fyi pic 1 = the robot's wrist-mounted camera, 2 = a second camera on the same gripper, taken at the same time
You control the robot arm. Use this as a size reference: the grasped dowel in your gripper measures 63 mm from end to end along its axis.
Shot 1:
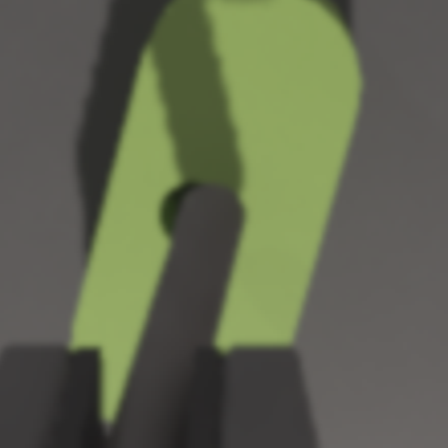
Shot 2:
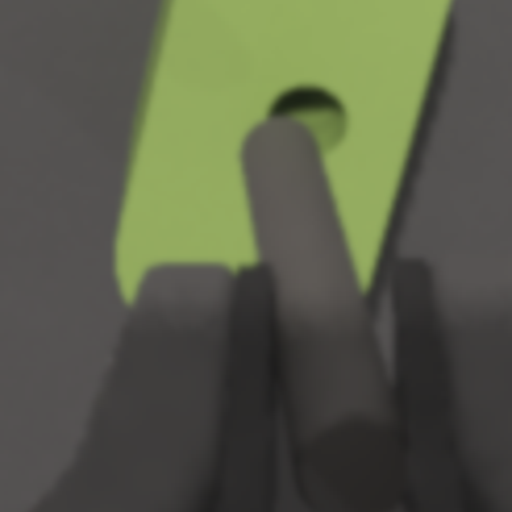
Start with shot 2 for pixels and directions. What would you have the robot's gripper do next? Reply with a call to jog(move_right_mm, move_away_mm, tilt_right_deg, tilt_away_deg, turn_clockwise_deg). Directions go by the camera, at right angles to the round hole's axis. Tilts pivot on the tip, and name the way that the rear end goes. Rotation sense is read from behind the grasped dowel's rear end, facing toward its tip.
jog(2.2, -0.9, -4, 12, 0)
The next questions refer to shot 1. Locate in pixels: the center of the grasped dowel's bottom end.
(213, 213)
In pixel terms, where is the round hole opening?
(192, 215)
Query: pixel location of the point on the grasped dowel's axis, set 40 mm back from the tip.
(161, 395)
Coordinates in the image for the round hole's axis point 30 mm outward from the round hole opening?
(177, 275)
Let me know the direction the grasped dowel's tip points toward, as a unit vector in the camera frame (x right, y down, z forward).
[0.07, -0.42, 0.91]
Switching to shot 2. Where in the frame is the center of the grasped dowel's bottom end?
(279, 153)
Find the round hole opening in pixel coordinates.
(306, 122)
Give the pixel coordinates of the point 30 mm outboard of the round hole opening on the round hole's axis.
(309, 316)
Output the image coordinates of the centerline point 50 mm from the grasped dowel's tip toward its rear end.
(333, 382)
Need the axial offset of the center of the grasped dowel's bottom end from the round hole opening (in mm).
3.8 mm
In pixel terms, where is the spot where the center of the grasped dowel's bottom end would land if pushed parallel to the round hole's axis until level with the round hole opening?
(279, 132)
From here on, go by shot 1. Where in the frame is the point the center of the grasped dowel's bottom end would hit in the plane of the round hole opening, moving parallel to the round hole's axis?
(215, 207)
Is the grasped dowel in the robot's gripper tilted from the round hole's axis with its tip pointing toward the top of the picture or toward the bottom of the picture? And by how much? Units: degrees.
Up, 11°
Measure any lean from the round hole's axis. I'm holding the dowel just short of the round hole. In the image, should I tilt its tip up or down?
Down
